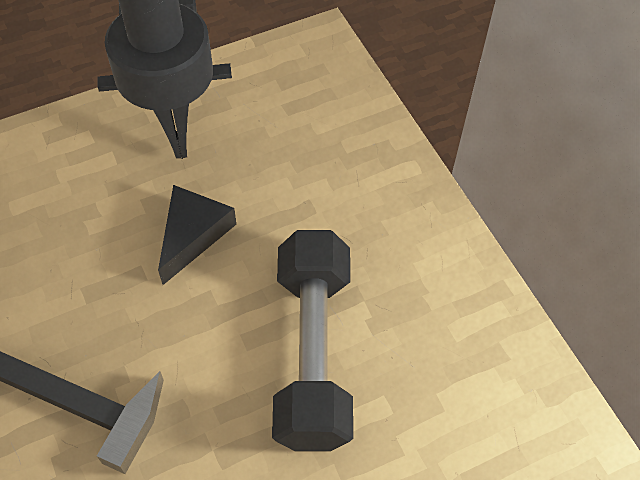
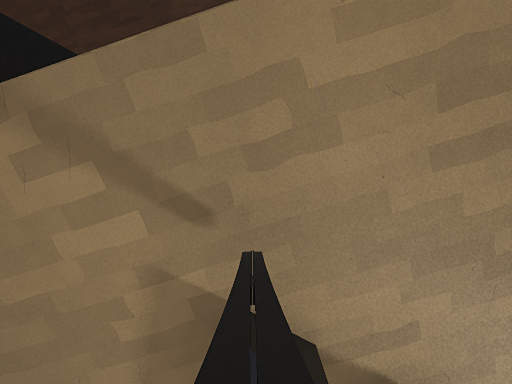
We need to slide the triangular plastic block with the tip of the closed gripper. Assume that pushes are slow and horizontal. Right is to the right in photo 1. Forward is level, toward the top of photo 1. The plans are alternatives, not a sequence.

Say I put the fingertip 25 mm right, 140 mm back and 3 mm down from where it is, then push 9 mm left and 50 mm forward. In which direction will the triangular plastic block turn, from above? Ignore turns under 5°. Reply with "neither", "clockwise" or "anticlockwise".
clockwise

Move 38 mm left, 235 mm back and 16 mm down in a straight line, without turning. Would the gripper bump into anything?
Yes.

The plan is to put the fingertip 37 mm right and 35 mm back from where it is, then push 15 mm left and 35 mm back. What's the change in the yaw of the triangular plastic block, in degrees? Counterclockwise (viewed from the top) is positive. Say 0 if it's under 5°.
0

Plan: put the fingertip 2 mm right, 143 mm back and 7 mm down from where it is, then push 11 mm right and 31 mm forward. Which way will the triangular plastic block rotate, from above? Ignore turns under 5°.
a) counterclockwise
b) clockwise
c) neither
b

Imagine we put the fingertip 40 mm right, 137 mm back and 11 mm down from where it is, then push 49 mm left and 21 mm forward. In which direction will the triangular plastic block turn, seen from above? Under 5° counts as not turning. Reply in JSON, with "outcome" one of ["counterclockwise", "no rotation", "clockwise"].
{"outcome": "clockwise"}

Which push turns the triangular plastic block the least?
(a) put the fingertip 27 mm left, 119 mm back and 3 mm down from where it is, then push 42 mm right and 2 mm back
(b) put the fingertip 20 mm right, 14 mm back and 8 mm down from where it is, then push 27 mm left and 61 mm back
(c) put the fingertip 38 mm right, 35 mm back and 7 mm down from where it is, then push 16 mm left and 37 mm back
(c)

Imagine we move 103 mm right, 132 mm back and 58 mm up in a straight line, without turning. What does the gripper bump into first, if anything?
Nothing

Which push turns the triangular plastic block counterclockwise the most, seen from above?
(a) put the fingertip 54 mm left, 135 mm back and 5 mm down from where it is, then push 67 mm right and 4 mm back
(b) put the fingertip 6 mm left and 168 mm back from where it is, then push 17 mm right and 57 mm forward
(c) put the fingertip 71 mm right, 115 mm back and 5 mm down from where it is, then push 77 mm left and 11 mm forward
(a)
